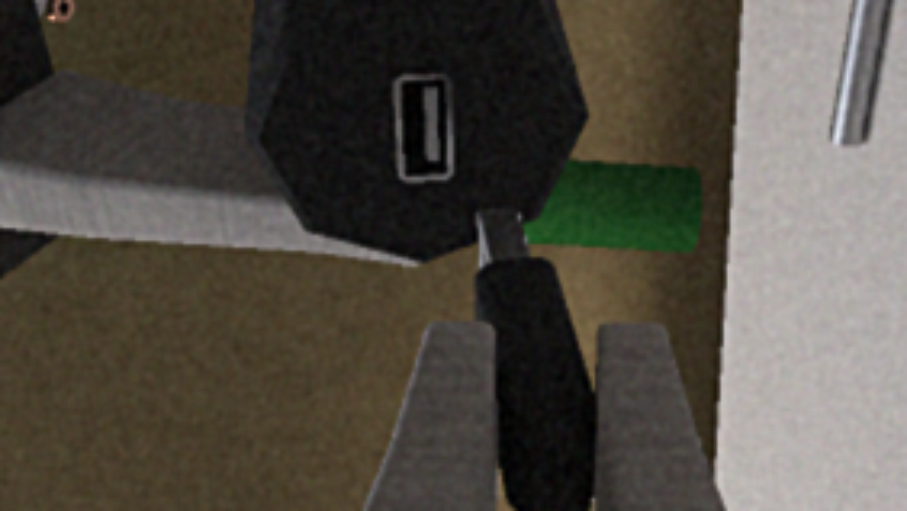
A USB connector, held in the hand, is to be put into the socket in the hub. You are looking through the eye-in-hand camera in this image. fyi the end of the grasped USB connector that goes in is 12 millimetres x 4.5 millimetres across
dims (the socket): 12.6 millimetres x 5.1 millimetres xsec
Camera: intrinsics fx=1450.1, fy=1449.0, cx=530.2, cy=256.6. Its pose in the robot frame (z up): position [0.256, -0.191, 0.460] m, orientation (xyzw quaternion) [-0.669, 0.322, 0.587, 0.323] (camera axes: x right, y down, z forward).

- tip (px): [498, 250]
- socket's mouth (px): [424, 128]
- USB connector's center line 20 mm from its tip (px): [527, 362]
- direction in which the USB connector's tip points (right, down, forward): [-0.17, -0.58, 0.80]
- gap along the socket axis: 0.70 cm
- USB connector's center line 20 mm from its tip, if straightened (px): [517, 363]
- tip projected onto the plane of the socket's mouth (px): [492, 216]

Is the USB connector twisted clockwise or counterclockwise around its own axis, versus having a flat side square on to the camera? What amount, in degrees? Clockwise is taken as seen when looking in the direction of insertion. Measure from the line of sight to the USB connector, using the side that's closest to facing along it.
11° clockwise

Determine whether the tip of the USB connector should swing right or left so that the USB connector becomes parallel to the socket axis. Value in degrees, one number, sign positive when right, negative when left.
3

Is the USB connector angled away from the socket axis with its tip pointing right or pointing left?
left

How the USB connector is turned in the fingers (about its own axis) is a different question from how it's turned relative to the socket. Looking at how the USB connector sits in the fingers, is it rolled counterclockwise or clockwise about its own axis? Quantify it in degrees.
0°

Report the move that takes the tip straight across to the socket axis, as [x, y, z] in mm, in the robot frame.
[11.7, -0.6, 8.8]

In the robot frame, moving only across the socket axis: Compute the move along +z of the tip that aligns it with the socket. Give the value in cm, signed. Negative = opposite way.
0.88

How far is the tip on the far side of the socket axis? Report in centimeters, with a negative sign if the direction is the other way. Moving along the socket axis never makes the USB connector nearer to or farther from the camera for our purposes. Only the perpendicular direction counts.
1.32

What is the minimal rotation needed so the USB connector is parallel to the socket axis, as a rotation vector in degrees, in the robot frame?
[-3, 0, 0]

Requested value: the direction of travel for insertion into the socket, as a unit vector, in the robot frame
[0.00, 1.00, 0.07]

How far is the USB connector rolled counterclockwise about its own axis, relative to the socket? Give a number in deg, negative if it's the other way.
1
